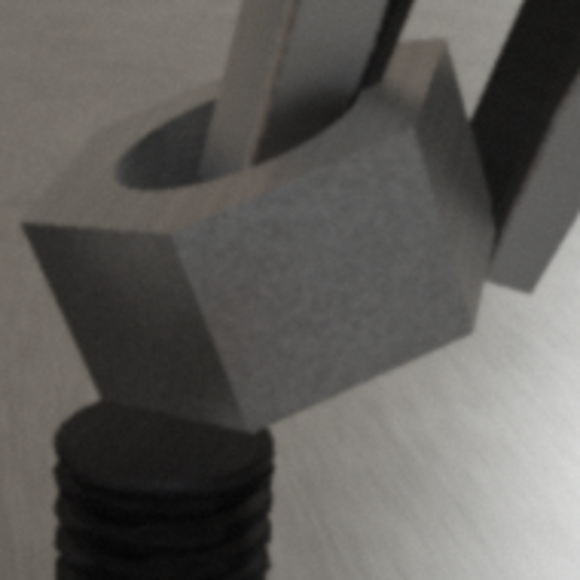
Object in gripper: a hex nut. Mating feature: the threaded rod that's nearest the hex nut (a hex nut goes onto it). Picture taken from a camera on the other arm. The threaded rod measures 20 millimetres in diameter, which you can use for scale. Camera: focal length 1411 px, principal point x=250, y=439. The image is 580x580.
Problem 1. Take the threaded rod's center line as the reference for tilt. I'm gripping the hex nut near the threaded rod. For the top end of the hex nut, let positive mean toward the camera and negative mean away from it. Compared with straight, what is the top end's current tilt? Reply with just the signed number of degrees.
5
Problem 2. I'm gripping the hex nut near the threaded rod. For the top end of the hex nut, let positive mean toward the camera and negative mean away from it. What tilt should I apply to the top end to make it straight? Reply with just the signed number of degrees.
-5
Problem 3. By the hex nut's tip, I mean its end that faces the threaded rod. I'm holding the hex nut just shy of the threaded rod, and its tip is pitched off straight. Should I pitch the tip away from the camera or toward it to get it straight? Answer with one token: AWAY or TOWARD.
TOWARD
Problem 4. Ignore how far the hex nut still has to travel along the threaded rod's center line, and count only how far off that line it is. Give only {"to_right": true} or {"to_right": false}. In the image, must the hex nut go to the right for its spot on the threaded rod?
{"to_right": false}
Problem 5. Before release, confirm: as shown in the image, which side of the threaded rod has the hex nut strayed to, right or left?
Right
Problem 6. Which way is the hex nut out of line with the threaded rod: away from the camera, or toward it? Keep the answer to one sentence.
It is out of line away from the camera.
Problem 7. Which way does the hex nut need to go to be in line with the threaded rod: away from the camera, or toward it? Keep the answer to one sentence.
It needs to go toward the camera.
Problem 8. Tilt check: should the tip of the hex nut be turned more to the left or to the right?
left
